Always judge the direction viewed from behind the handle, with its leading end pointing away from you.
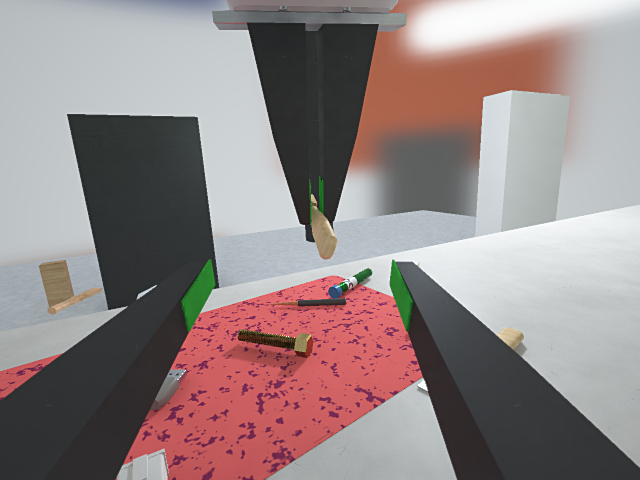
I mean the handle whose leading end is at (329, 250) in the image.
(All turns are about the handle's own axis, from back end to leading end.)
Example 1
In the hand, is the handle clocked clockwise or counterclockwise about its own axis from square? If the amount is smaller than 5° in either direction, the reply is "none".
Counterclockwise
